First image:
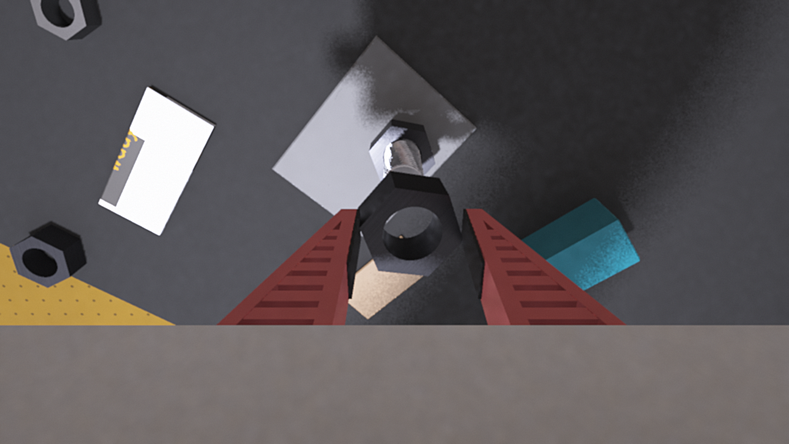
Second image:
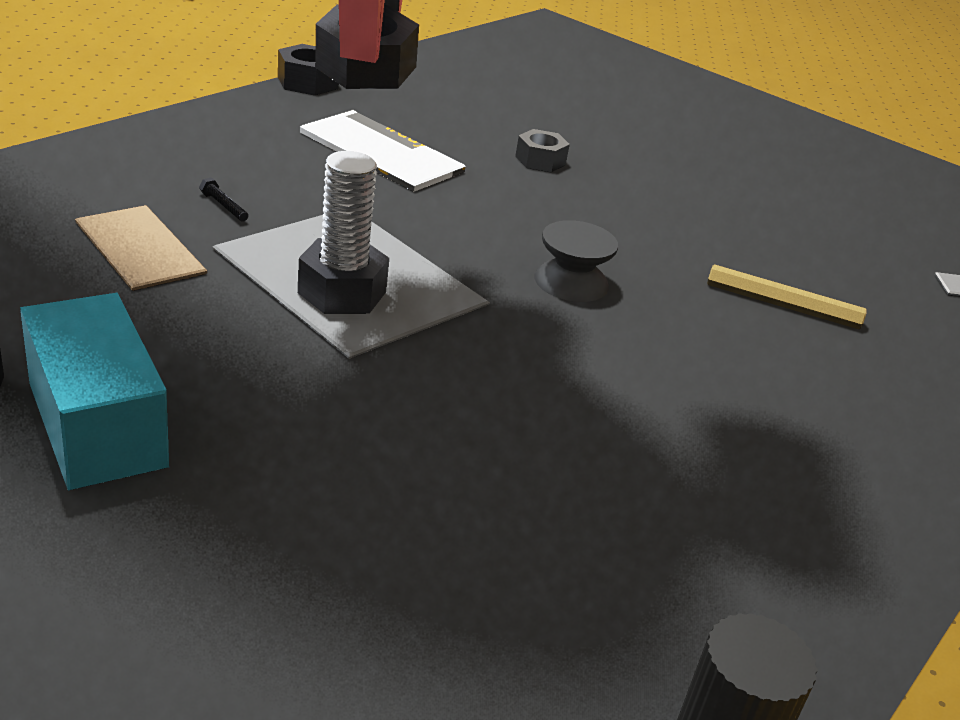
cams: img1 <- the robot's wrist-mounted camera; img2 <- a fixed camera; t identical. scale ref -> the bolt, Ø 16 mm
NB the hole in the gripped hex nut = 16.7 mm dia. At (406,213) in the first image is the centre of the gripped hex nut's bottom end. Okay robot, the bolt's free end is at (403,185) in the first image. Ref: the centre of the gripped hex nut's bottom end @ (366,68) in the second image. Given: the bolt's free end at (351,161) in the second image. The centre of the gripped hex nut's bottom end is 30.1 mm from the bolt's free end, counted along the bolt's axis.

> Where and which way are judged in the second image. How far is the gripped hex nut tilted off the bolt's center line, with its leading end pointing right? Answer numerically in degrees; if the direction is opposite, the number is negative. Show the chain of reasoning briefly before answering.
Leading end at (366,68)
10 mm back along its center line: (367,36)
If it were straight, that would be at (368,34)
The difference has a component of 1.2 px left
At about 3.52 px/mm, that's 1.2 / 3.52 = 0.3 mm
Its tail end leans asin(0.3 / 10) = 2° that way, so its leading end points right
Final answer: 2
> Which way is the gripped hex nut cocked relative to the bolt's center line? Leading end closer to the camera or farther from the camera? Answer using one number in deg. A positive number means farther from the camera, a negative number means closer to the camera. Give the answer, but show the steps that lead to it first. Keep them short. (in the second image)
If it were straight, the gripped hex nut would be seen about 69° from end-on
It's seen about 63° from end-on
Its tail end leans 69 - 63 = 6° closer to the camera, so its leading end points farther from the camera
Final answer: 6
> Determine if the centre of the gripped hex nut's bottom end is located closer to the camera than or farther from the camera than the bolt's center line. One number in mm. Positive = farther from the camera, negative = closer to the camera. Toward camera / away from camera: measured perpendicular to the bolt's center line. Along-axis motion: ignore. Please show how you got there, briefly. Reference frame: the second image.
The second image: leading end at (366,68), bolt at (351,161)
The first image: leading end at (406,213), bolt at (403,185)
Let g be the gap along the axis, d the offset away from the second image's camera, and s the offset to the right in the second image
s ≈ 2.3 mm
In the second image it looks 27.0 mm out along the axis: 0.9 g + 0.43 d = 27.0
In the first image it looks 0.3 mm across the axis (right is positive): -0.99 d - 0.12 s = 0.3
Solving: g = 30.3 mm, d = -0.6 mm
Final answer: -0.6
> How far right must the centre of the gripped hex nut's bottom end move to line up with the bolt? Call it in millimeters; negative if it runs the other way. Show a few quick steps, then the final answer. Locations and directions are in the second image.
Leading end at (366,68), bolt at (351,161)
Gap along the axis ≈ 30.1 mm
Pushed straight on, it lands at (359,162)
Its miss has a component of 7.5 px right
Scale that way ≈ 3.28 px/mm
Offset = 7.5 / 3.28 = 2.3 mm
Final answer: -2.3
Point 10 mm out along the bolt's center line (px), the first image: (404,195)
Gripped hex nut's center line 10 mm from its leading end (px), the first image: (410,228)
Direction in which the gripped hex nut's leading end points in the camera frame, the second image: [-0.10, 0.75, 0.66]
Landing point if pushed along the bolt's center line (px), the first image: (404,179)
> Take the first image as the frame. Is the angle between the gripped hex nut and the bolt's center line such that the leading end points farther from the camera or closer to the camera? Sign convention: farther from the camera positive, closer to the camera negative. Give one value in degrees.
-1
